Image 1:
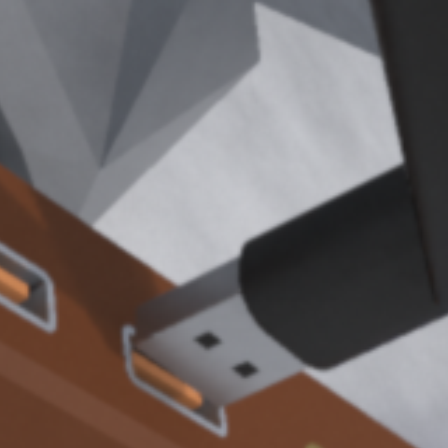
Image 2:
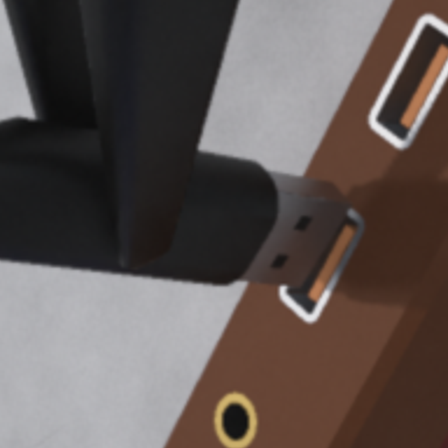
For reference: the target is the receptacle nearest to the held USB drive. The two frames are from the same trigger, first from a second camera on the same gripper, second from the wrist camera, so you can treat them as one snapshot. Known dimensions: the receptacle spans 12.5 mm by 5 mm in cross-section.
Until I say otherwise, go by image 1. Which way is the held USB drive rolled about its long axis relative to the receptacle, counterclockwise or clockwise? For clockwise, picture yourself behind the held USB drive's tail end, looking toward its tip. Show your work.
Across its tip, its midline runs from (133, 326) to (219, 390)
Matched to the receptacle, that would run from (132, 331) to (219, 385)
So it's rolled about 5° clockwise
Answer: clockwise

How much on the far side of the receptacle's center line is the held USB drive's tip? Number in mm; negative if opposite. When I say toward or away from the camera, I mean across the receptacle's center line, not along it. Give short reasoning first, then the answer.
Image 1: tip at (177, 359), receptacle at (175, 382)
Image 2: tip at (316, 235), receptacle at (321, 259)
Let g be the gap along the axis, d the offset away from image 1's camera, and s the offset downward in image 1
s ≈ -1.7 mm
In image 1 it looks 1.2 mm out along the axis: 0.88 g + 0.47 d = 1.2
In image 2 it looks -2.6 mm across the axis (down is positive): 0.98 d + 0.21 s = -2.6
Solving: g = 2.6 mm, d = -2.3 mm
Answer: -2.3

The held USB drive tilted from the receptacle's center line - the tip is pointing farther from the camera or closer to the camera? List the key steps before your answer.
Tip at (177, 359)
20 mm back along its center line: (359, 271)
If it were straight, that would be at (356, 253)
The difference has a component of 5.9 px closer to the camera
At about 4.21 px/mm, that's 5.9 / 4.21 = 1.4 mm
Its tail end leans asin(1.4 / 20) = 4° that way, so its tip points farther from the camera
Answer: farther
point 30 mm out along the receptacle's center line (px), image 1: (444, 224)
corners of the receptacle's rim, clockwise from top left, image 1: (127, 331), (215, 387), (221, 430), (132, 376)
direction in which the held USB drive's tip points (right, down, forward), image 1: [-0.85, 0.40, 0.36]
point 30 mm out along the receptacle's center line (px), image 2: (133, 247)
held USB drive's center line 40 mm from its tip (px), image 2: (28, 191)
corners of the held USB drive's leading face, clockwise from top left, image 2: (332, 181), (354, 204), (300, 289), (280, 264)
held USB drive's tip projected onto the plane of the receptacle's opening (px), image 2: (330, 236)
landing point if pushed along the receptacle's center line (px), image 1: (155, 372)

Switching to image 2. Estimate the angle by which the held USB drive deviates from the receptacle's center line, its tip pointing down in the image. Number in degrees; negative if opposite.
3

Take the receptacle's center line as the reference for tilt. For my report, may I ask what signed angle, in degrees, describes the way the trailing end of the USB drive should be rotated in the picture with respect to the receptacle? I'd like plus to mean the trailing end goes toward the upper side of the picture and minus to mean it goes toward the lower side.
-3°
